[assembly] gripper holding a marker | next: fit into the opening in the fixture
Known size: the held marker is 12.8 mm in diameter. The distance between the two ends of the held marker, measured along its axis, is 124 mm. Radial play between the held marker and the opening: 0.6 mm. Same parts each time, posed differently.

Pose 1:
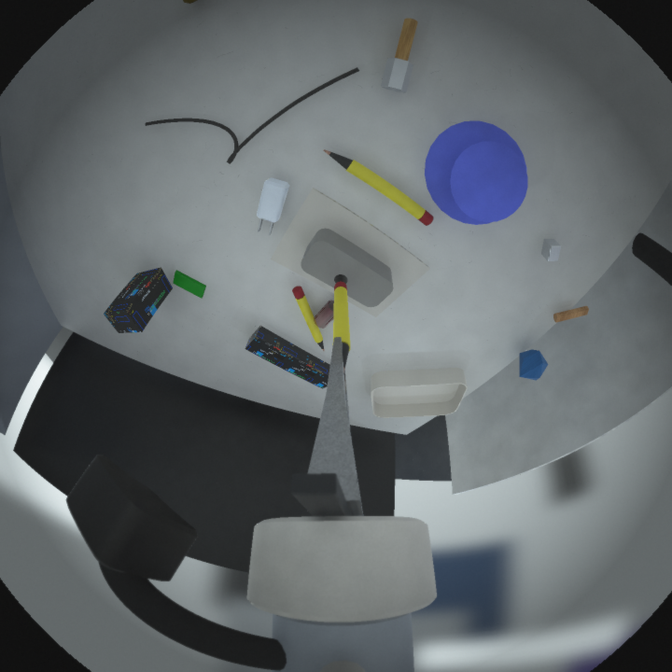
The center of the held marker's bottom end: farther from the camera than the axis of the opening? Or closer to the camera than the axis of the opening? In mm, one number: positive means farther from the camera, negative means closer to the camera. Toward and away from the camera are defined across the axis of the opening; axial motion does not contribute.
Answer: 2.1
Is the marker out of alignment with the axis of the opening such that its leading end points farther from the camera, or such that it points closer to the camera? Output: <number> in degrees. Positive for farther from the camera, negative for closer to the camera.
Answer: 11
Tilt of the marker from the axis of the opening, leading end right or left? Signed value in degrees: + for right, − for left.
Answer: -4
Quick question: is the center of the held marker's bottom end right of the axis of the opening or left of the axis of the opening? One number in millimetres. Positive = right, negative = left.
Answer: 0.6
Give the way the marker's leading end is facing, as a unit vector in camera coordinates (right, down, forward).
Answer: [-0.01, -0.62, 0.79]

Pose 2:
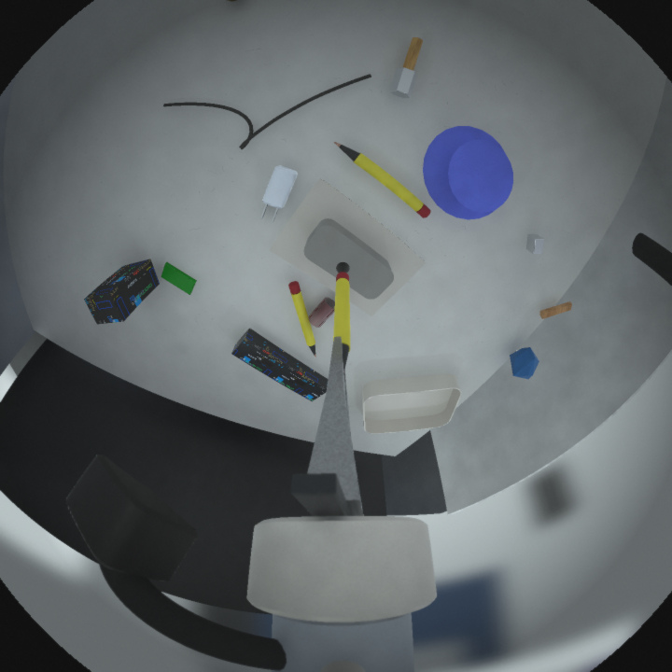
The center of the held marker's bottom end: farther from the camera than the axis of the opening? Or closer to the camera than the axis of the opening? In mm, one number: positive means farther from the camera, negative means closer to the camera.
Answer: 2.8
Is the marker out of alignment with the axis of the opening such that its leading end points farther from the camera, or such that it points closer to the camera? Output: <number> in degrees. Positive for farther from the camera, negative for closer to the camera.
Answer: -6
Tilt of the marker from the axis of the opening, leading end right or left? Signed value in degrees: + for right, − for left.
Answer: 1
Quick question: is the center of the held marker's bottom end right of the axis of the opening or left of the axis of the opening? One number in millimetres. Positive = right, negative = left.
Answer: -0.5
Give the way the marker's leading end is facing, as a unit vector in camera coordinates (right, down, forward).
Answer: [0.01, -0.71, 0.70]

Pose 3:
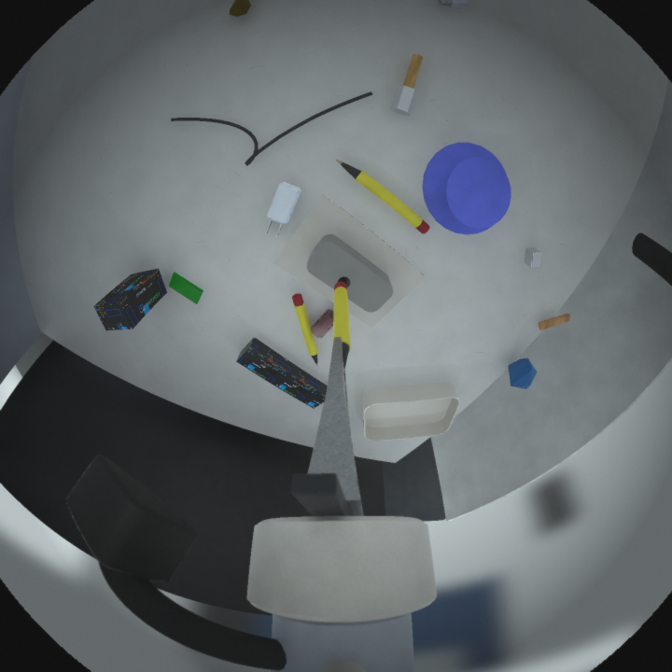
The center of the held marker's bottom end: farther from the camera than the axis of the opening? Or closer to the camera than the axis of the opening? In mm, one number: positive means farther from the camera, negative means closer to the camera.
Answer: -3.6
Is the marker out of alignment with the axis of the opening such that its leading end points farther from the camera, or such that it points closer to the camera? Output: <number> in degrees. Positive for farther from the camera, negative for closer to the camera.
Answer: 0
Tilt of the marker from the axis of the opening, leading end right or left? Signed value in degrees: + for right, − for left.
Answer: -1
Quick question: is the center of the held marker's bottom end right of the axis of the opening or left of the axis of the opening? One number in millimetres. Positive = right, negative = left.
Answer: -3.6
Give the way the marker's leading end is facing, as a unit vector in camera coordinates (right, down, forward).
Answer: [-0.01, -0.62, 0.79]

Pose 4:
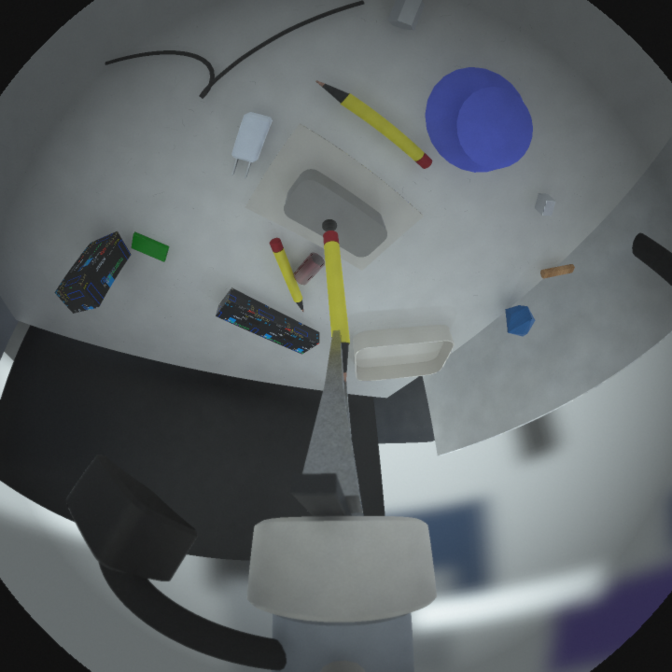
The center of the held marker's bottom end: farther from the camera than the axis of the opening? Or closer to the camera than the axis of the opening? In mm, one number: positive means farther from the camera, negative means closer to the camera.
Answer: -2.3
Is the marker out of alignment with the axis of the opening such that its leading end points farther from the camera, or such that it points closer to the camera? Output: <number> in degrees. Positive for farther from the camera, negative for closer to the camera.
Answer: -19
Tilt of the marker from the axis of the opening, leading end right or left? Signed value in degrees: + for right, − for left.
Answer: -2
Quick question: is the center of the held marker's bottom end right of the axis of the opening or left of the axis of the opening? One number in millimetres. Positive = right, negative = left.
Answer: 0.5
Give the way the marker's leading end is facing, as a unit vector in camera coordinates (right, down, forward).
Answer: [-0.09, -0.96, 0.26]

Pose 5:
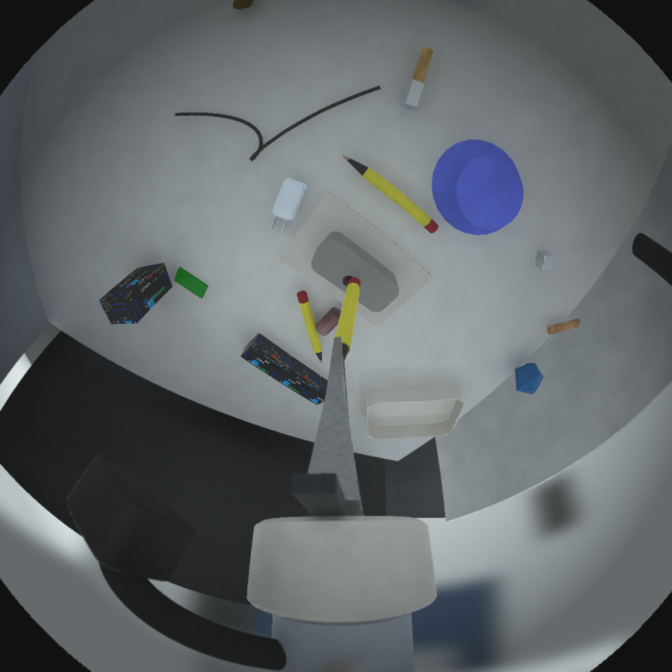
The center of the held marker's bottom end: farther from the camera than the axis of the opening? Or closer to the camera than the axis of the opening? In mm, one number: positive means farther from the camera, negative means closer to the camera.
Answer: -6.4
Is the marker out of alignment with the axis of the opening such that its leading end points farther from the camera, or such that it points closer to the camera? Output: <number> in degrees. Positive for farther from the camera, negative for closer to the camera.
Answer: -2
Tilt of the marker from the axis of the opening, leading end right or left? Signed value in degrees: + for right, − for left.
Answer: 4
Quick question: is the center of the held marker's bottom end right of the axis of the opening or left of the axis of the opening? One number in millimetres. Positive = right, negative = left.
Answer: 5.8
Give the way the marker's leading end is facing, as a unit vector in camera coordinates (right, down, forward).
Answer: [0.14, -0.66, 0.74]

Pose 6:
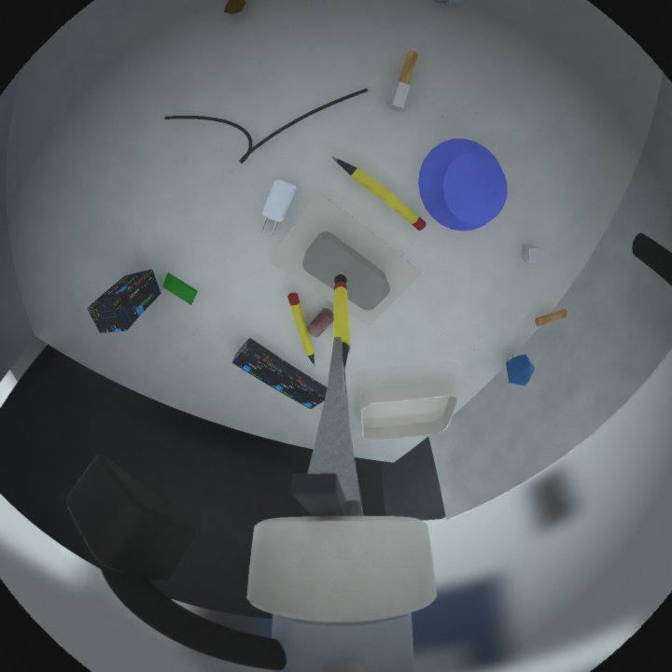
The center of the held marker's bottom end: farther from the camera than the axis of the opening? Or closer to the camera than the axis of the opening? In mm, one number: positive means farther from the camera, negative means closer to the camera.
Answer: 0.0
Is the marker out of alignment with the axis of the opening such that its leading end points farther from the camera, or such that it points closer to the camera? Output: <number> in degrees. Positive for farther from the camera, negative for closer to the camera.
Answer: 0
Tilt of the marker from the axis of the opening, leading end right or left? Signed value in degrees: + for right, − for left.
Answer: 0
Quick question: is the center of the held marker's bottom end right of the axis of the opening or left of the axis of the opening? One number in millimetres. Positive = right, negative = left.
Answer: 0.0
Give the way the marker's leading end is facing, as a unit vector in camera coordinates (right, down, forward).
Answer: [-0.01, -0.62, 0.79]

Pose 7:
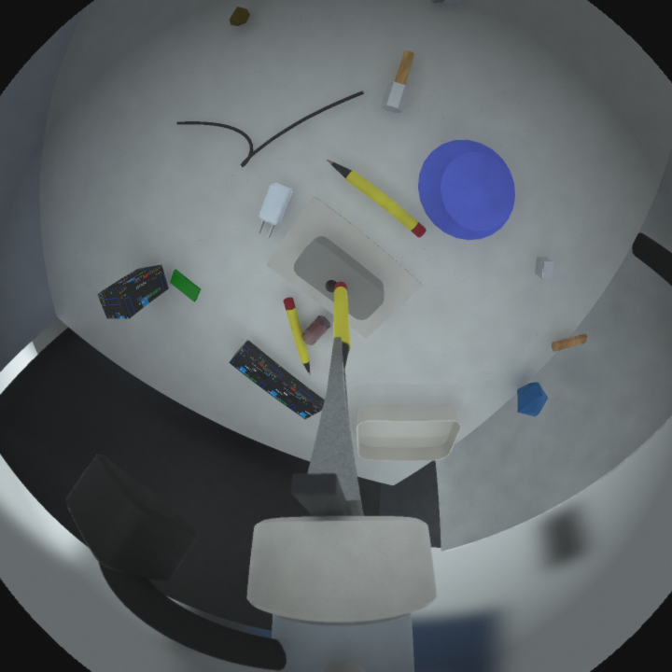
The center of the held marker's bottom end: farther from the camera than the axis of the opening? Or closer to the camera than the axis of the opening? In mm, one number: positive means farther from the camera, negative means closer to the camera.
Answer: -4.1
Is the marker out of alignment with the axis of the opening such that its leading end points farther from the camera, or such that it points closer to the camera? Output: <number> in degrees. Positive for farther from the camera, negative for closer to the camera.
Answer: -1
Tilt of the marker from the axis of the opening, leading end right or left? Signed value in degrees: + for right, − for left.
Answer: -9
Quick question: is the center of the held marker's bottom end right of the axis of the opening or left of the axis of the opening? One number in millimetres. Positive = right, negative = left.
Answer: 8.7
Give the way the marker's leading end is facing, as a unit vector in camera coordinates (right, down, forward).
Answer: [-0.01, -0.62, 0.79]

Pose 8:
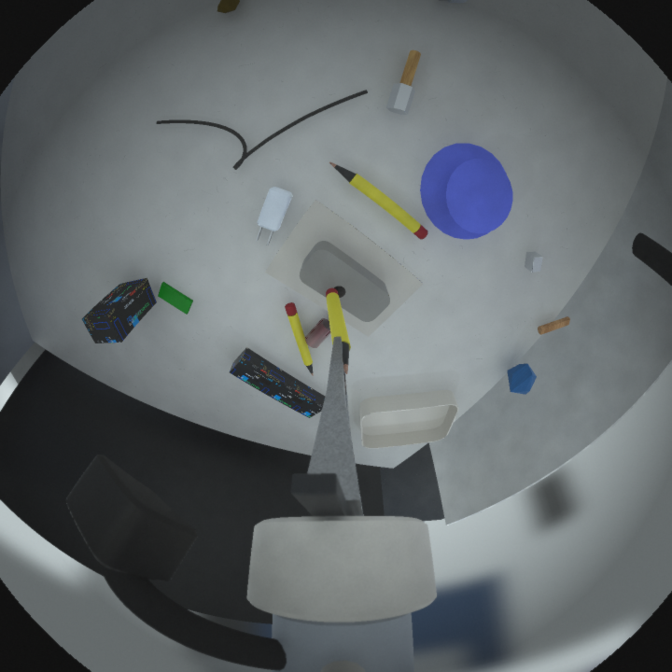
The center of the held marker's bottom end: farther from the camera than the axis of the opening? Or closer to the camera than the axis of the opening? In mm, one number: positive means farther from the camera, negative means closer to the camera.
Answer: 1.4
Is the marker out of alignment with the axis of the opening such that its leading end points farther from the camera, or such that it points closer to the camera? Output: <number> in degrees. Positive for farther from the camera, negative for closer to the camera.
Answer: 5
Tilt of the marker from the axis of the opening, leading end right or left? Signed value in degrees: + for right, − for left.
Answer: -5
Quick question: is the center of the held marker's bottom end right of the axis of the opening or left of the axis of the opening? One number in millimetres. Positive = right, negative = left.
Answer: -7.4
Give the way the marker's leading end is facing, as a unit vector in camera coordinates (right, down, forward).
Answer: [-0.11, -0.55, 0.83]
